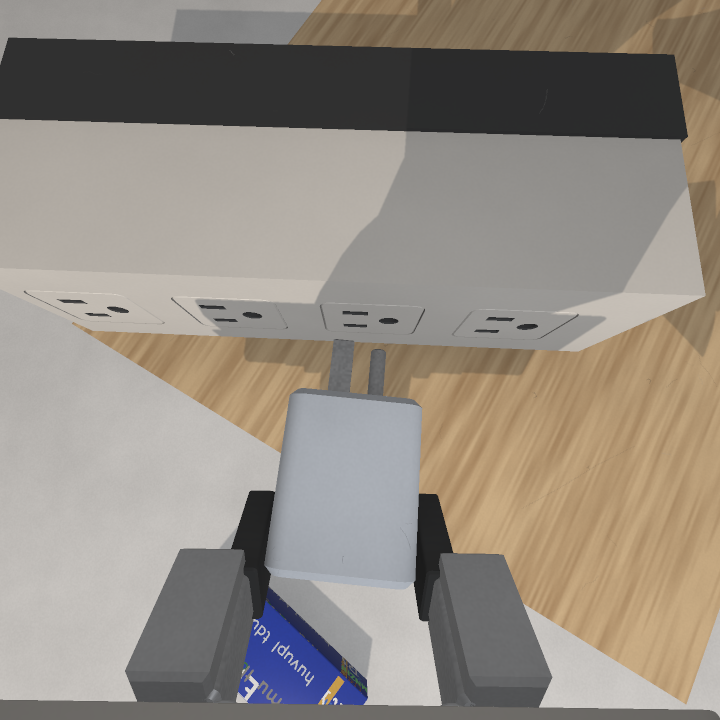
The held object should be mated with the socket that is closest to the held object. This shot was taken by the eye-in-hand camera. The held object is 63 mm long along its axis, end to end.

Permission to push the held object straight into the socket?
Not yet. Swing the held object's tail end 2.7 deg right and 5.6 deg to the far side, pivoting on its tip. Shift the held object 3.0 mm right and 2.5 mm to the far side. Then slide it straight in.
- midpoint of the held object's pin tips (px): (360, 349)
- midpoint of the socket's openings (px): (370, 320)
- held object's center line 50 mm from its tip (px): (344, 518)
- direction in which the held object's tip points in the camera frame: [0.10, -0.95, 0.31]
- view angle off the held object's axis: 70.0 deg
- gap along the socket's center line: 10.5 mm
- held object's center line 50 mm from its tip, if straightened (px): (352, 516)
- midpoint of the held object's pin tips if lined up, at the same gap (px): (369, 351)
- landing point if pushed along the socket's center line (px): (361, 317)
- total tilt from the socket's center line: 6.2 deg
